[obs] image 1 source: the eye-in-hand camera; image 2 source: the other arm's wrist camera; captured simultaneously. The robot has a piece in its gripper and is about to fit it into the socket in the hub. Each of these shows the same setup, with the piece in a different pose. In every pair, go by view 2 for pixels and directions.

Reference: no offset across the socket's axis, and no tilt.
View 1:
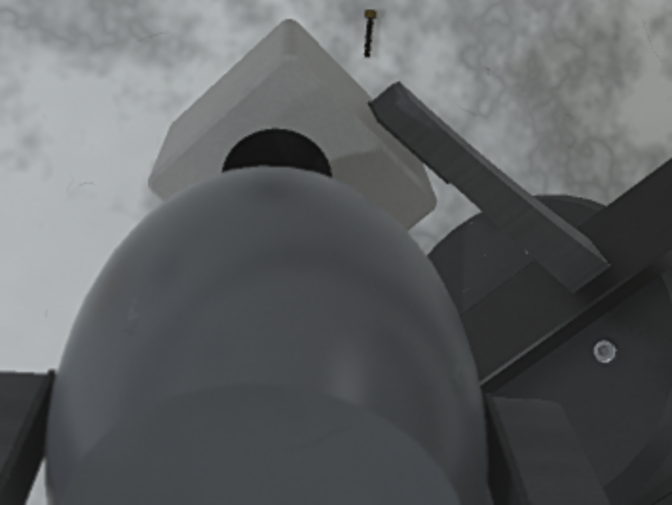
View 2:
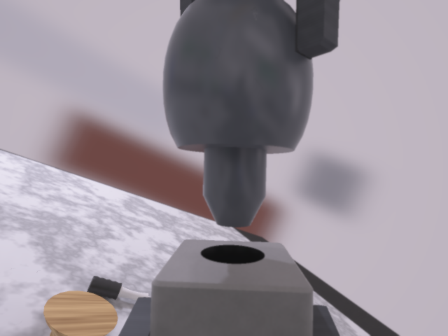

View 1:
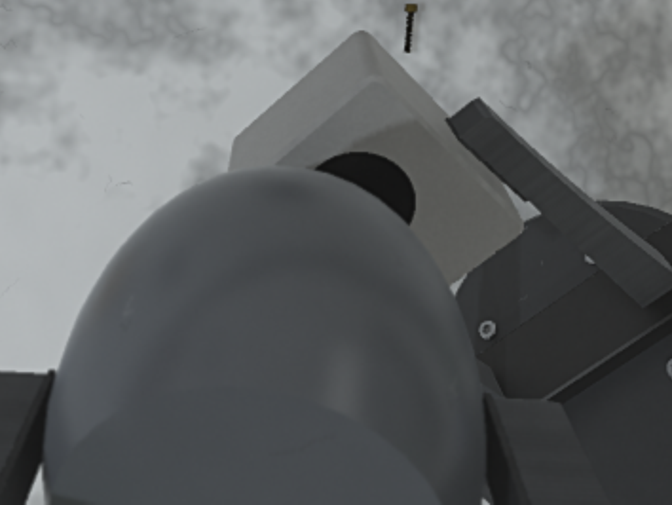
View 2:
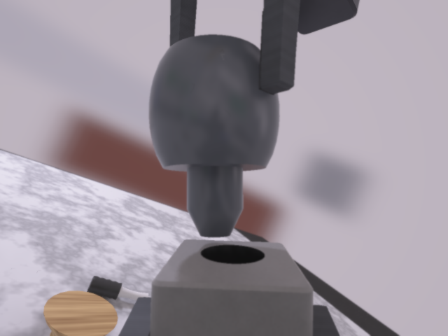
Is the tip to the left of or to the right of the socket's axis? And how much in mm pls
Left, 5.8 mm
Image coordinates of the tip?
[215, 235]
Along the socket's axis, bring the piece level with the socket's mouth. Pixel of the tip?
[214, 244]
